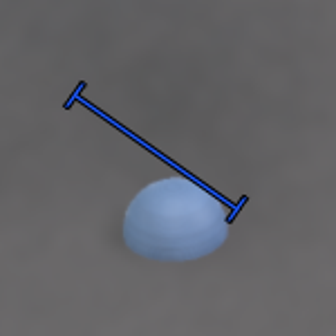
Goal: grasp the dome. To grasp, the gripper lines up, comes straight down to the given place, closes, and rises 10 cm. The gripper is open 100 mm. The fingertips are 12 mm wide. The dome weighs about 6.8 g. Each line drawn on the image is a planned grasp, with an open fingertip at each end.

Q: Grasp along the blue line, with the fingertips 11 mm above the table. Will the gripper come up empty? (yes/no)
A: yes
